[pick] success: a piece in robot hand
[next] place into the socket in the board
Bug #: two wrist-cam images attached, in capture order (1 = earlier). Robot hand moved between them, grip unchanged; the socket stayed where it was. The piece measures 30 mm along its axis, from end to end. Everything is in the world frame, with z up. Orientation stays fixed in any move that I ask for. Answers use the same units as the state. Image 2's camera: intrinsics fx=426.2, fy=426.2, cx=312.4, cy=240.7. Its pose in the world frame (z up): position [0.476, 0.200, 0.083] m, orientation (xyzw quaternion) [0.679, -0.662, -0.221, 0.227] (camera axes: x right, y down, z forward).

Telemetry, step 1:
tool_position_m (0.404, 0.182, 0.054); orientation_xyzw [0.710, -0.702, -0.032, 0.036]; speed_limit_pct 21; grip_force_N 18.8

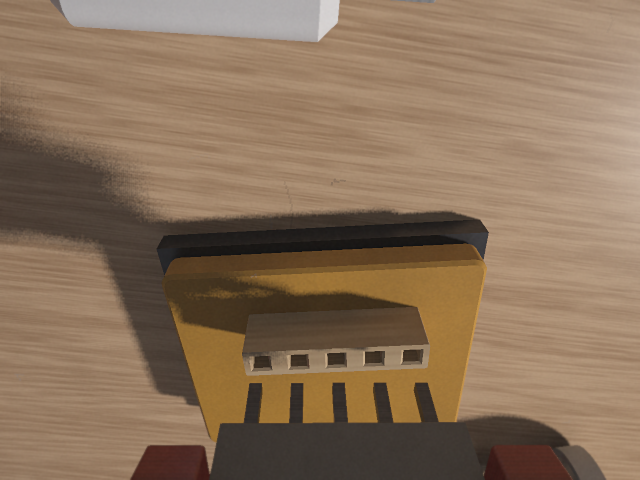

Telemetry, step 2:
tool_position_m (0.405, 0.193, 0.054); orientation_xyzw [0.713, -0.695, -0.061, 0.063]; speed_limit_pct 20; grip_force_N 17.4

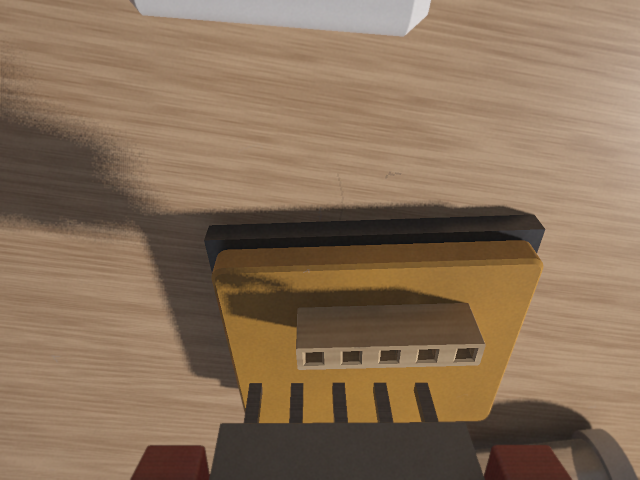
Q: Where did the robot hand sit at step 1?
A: (0.404, 0.182, 0.054)

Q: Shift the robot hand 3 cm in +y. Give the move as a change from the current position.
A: (0.000, 0.030, 0.000)
